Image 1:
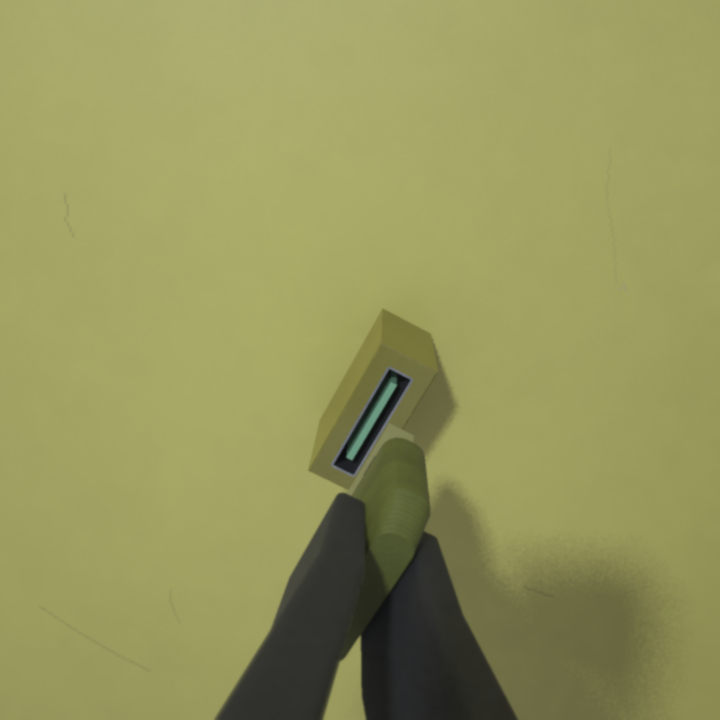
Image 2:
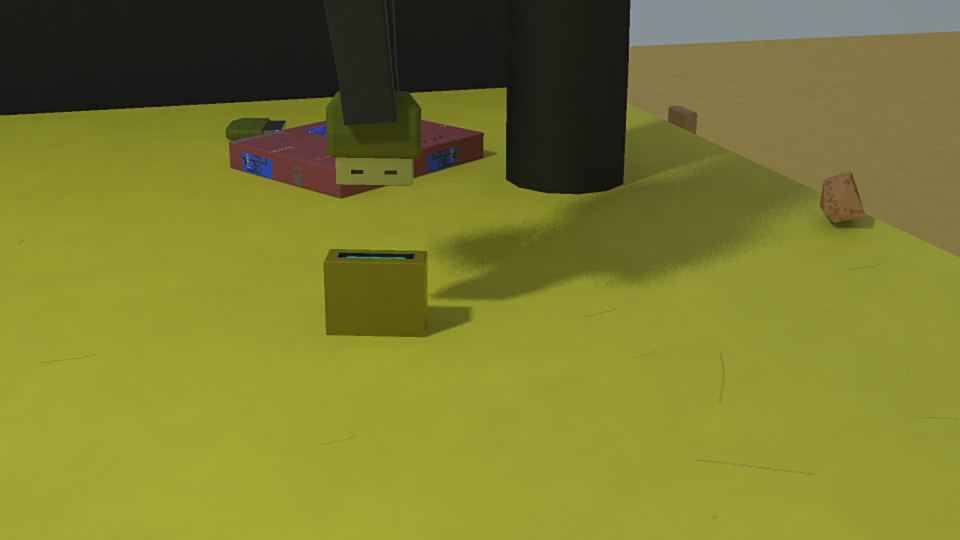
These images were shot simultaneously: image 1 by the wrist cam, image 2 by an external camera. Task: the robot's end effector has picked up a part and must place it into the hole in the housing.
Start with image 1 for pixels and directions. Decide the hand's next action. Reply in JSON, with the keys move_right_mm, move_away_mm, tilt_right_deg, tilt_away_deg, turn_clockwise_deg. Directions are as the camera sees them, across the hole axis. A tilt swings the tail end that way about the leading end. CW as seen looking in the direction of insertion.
{"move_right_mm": 0.1, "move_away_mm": -0.1, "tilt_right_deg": 0, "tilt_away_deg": 0, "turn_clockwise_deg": 0}
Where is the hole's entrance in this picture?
(370, 423)
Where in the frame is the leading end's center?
(366, 484)
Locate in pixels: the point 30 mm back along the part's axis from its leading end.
(361, 577)
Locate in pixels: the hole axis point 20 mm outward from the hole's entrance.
(368, 461)
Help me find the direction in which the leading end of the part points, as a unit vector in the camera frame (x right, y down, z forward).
[0.04, -0.34, 0.94]
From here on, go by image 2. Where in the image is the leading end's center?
(375, 183)
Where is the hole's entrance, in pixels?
(376, 255)
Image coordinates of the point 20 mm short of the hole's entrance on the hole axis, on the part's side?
(375, 207)
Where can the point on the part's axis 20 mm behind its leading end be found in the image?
(374, 133)
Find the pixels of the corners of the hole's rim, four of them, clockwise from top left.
(339, 252), (414, 254), (413, 259), (337, 257)
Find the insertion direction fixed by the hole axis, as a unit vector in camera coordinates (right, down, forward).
[-0.01, 0.94, 0.34]
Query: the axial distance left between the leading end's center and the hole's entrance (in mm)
29.8 mm
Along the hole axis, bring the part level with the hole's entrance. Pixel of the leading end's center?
(376, 256)
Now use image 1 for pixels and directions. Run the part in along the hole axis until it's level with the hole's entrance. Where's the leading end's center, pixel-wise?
(370, 423)
